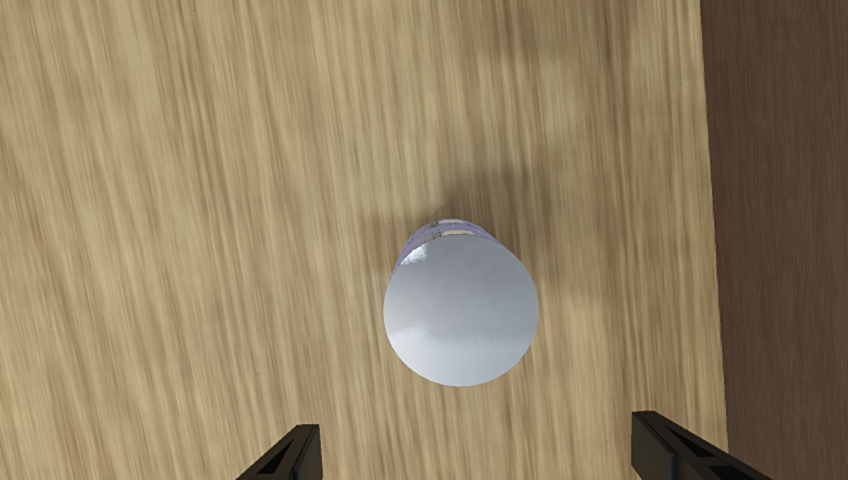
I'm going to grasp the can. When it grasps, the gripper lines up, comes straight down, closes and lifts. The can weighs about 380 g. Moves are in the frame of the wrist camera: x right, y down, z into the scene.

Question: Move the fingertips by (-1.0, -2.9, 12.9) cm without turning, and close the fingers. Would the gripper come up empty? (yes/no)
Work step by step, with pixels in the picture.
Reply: Open fingertips: (353, 293) and (510, 286)
Their height above the table: 8.0 cm
Way in: a finger hits the can at (522, 283).
Answer: yes
